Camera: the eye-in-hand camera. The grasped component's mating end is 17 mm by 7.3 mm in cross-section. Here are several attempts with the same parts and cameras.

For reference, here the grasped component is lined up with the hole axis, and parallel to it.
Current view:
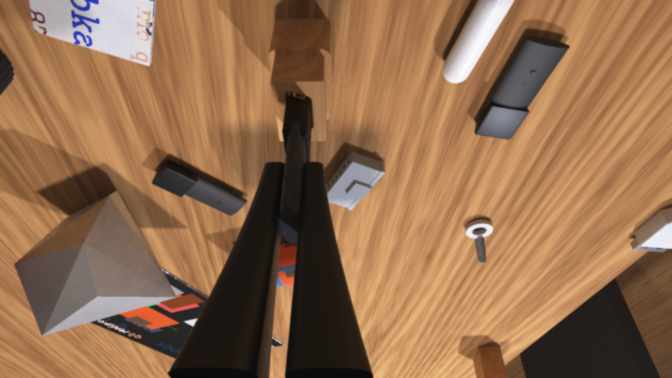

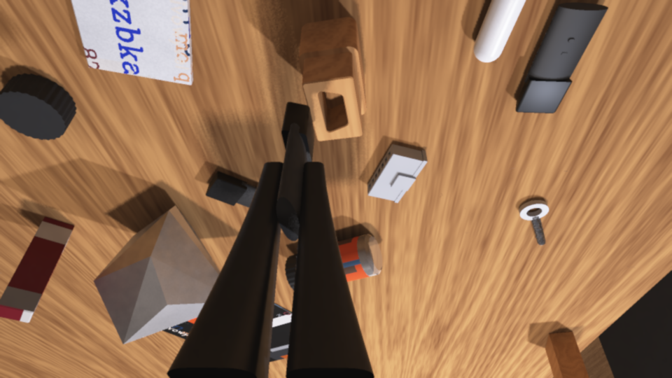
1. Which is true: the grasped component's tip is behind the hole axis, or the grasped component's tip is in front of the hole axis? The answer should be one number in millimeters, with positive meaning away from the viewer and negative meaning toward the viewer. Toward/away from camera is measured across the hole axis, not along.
1.4
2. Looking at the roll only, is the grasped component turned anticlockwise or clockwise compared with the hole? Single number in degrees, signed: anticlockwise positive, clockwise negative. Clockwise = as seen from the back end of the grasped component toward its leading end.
-3.4
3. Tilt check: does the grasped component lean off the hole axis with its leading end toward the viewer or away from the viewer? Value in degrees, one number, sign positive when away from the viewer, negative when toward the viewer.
6.5

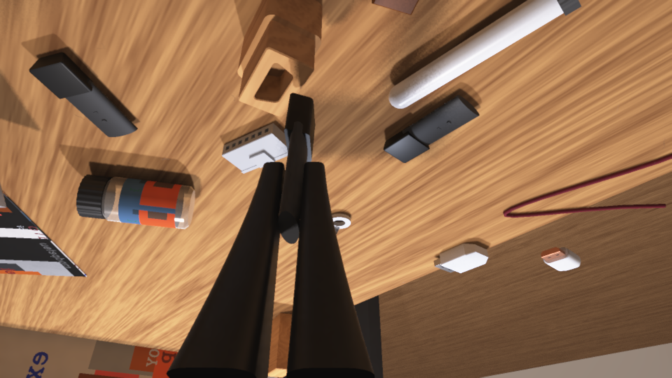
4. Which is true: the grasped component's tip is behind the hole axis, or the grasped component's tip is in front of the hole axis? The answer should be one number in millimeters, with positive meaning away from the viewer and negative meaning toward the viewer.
1.6
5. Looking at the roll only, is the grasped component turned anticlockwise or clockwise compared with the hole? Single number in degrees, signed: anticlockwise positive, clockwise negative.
31.4
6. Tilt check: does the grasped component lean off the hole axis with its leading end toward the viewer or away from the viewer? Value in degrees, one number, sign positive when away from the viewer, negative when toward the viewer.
1.6

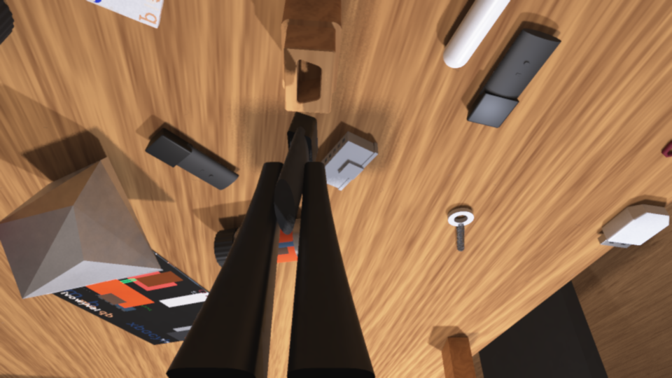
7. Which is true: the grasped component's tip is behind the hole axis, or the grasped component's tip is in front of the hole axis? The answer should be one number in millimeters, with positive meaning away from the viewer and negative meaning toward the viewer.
11.2
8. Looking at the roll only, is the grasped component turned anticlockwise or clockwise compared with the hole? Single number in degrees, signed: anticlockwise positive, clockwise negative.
6.0
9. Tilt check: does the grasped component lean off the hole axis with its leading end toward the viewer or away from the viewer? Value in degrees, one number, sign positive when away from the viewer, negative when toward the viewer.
17.8

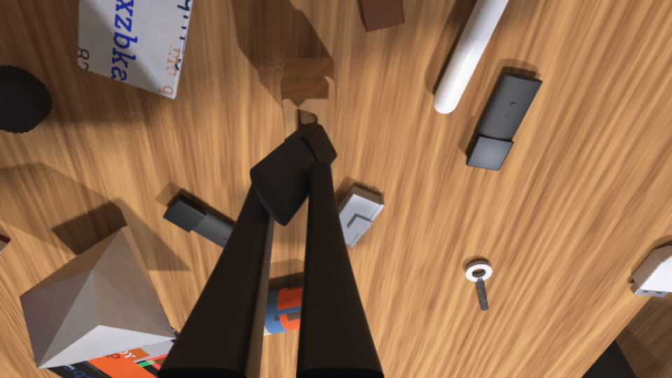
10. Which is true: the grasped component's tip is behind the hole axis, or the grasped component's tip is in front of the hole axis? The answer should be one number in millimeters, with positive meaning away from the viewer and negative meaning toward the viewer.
-3.1
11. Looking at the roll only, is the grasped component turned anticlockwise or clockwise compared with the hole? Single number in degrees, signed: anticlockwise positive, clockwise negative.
29.9
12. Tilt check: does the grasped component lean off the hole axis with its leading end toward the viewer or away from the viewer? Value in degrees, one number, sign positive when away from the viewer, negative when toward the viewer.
11.4
